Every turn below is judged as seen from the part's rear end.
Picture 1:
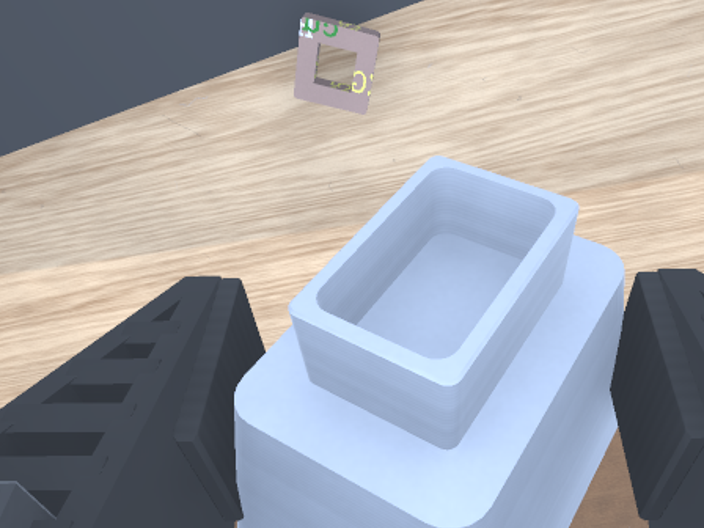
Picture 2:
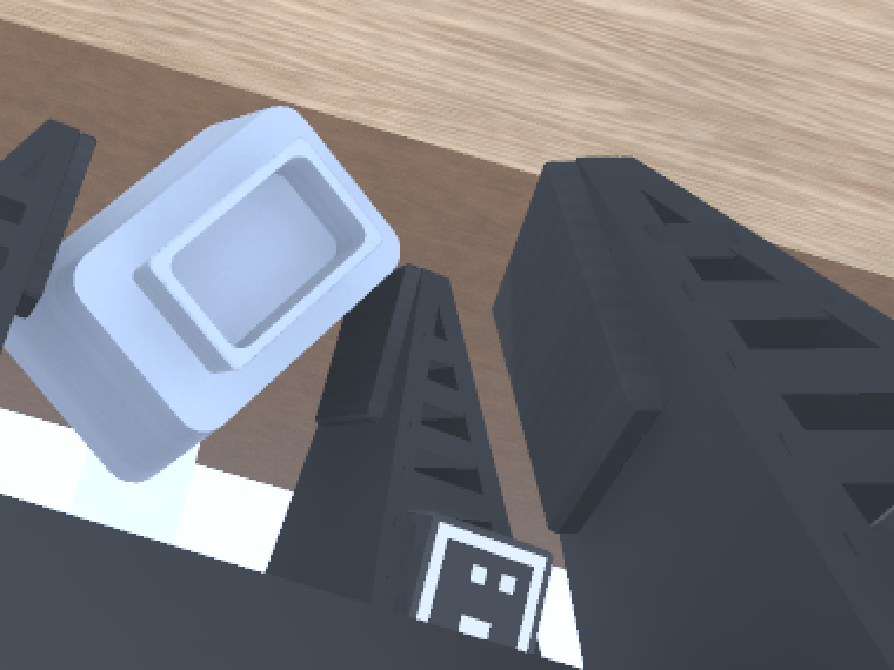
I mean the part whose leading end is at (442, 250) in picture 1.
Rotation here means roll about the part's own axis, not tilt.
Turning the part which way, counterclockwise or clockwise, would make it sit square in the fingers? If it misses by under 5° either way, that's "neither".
clockwise
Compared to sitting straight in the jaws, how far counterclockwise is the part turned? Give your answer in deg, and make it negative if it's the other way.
31
